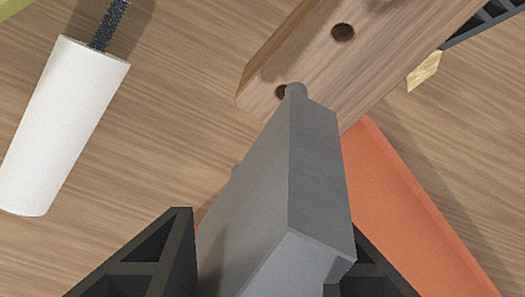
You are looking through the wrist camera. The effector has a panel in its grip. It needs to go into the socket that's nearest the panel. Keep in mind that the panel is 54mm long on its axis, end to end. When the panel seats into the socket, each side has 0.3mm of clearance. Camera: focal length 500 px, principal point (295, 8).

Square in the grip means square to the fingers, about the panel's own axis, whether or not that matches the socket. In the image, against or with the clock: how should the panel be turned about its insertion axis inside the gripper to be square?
against the clock

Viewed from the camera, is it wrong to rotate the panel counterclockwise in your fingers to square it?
No

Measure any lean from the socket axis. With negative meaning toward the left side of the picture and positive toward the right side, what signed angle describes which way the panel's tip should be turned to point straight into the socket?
+4°

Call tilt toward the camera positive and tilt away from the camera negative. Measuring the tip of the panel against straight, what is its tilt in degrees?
-9°

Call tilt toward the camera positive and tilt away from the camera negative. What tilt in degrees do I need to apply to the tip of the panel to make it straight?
+9°

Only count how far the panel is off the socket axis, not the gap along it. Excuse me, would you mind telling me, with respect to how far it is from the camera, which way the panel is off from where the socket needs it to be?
Too far from the camera

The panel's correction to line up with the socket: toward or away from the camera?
Toward

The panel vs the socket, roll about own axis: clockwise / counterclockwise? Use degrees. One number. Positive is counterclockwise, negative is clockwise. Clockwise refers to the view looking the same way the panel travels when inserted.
6

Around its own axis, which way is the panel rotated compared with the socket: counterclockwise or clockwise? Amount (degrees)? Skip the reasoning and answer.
6° counterclockwise
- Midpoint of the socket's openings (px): (313, 65)
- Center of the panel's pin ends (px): (268, 132)
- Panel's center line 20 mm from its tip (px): (263, 185)
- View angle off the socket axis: 34°
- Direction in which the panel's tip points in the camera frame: [0.00, -0.33, 0.94]
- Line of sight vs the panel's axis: 33°
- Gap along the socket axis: 24.9 mm
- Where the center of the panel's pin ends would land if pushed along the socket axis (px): (280, 74)
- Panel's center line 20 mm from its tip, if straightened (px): (254, 195)
